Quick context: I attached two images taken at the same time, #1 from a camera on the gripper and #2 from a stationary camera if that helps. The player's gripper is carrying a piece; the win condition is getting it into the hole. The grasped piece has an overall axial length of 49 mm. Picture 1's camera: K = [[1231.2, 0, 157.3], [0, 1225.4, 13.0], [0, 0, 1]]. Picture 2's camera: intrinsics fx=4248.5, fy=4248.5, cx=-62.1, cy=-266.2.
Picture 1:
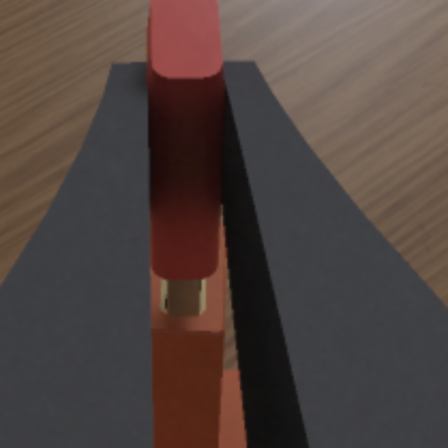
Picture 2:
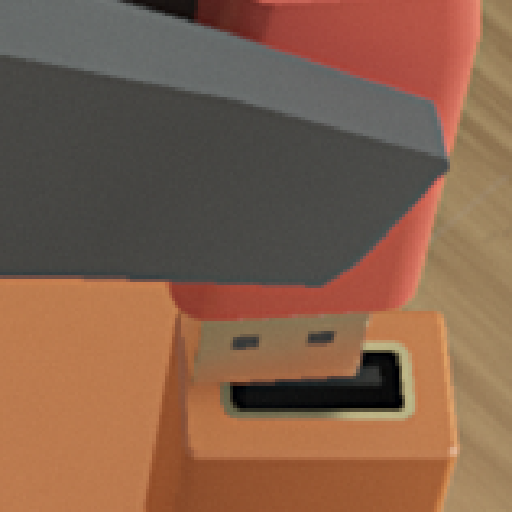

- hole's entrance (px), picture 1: (184, 274)
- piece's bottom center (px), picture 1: (182, 281)
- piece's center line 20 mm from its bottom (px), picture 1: (183, 191)
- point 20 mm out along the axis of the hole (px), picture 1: (185, 186)
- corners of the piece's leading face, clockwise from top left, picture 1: (165, 247), (196, 246), (199, 317), (167, 317)
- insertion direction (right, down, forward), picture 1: [0.01, 0.74, 0.68]
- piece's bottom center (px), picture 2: (270, 354)
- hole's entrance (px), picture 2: (315, 380)
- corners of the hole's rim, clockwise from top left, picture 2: (226, 350), (399, 350), (405, 411), (231, 411)
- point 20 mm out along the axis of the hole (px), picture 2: (348, 231)
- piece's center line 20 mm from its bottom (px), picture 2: (300, 201)
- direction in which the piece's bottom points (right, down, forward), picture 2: [-0.04, 0.63, 0.78]
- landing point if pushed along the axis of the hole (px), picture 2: (265, 378)
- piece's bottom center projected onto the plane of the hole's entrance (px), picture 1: (181, 295)
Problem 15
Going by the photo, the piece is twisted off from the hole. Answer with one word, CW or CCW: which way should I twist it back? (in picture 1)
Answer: CW
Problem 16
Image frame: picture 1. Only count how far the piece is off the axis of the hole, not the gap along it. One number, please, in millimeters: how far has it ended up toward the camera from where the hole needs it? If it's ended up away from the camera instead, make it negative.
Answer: +4 mm
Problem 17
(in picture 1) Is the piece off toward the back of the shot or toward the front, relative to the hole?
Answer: Toward the front
